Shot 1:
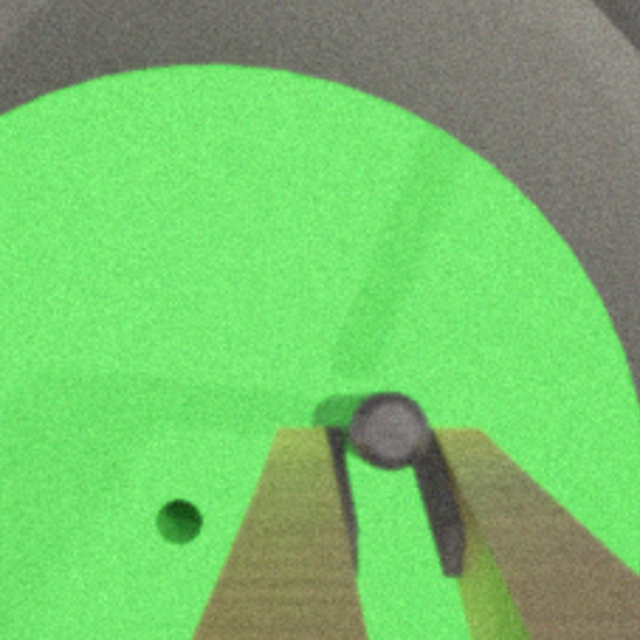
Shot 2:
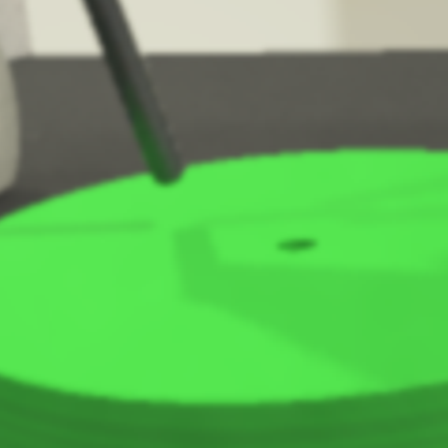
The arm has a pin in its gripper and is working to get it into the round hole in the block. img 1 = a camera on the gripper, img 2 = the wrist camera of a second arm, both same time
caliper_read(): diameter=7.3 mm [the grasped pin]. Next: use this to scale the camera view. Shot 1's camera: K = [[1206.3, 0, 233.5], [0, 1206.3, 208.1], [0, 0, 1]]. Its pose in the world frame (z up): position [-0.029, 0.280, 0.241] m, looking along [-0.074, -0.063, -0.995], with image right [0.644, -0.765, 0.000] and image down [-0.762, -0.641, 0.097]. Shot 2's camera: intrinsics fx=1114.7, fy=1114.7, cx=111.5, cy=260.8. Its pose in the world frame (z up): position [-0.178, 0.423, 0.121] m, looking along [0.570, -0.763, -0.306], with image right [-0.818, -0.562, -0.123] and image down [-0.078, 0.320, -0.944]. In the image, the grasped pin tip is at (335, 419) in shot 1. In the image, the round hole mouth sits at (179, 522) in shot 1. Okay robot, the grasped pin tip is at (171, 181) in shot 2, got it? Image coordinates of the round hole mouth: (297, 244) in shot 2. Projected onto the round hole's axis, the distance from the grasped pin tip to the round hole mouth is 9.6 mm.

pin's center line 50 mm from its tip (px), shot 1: (367, 426)
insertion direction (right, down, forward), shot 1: [0.00, -0.10, 1.00]
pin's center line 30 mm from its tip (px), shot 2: (118, 44)
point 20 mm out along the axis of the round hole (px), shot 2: (289, 140)
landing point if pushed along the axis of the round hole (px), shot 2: (176, 226)
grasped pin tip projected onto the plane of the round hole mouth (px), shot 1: (330, 403)
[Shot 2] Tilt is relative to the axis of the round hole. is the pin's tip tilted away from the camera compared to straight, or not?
yes
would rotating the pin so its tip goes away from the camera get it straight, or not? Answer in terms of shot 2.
no
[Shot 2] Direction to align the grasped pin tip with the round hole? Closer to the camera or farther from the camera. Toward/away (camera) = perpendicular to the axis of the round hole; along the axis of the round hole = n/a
closer
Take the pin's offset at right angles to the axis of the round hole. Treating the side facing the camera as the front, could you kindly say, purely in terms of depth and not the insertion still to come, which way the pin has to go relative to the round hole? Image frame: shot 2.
Toward the front
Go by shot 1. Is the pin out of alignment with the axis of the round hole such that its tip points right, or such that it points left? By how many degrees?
0 deg
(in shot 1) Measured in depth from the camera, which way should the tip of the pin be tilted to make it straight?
Toward the camera
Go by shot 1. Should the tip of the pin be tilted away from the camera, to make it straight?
No
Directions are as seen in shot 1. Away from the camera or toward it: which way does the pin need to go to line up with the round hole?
away
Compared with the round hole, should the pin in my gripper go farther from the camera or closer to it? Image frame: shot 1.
It should go farther from the camera.
